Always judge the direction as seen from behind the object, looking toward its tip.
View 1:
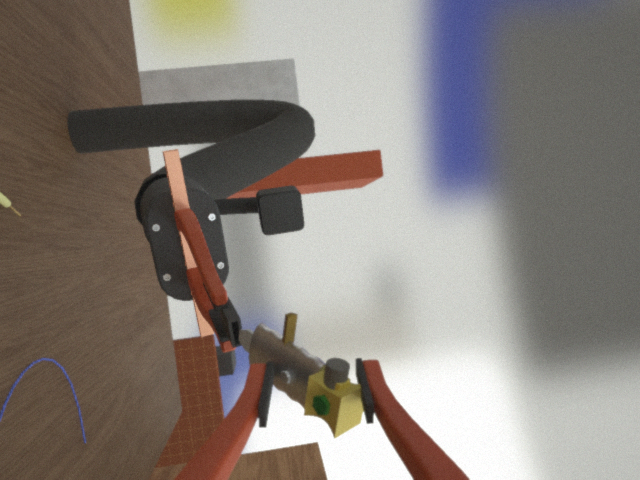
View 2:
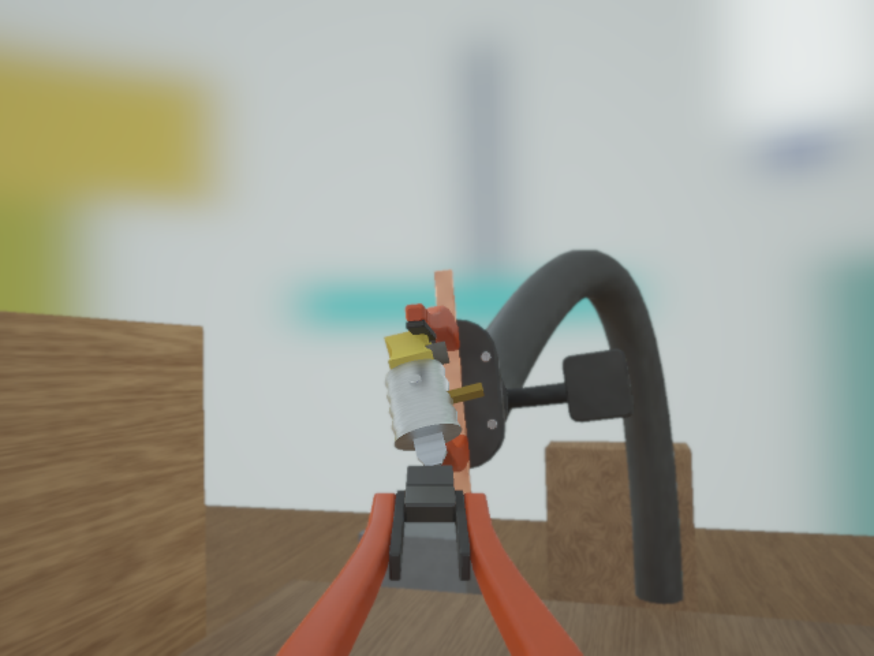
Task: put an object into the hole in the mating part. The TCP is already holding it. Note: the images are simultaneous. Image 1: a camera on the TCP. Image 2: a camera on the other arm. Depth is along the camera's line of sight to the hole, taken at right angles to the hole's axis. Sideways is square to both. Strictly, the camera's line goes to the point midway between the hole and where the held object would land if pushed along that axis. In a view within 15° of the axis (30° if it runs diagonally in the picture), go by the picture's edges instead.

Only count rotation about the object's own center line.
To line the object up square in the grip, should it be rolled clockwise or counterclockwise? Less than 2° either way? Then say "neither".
counterclockwise
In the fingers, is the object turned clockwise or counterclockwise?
clockwise
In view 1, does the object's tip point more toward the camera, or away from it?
away
